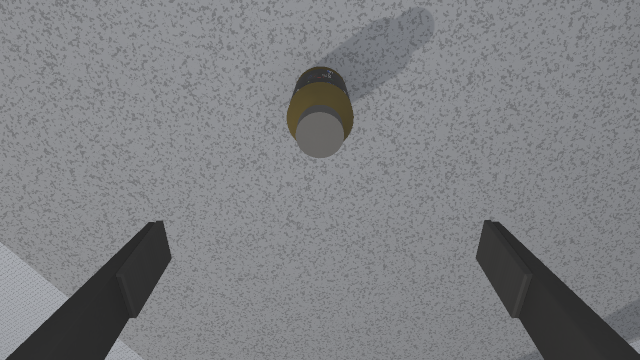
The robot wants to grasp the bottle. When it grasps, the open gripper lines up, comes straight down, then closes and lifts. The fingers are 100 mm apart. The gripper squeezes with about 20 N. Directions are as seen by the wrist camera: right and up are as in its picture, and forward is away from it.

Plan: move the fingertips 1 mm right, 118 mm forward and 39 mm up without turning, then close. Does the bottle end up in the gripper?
No.

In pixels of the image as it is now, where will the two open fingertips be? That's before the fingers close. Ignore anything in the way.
[246, 149] and [399, 149]

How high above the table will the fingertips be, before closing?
88 mm

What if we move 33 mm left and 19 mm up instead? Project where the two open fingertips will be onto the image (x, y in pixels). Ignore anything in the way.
[67, 180] and [377, 179]

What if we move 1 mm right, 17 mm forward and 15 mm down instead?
[189, 272] and [460, 272]

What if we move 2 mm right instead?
[173, 239] and [484, 238]

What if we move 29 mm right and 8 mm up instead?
[258, 214] and [570, 213]

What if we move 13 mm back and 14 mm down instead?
[148, 295] and [500, 295]

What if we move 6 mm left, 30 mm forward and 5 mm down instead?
[184, 240] and [431, 240]

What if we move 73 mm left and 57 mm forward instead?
[66, 219] and [273, 219]
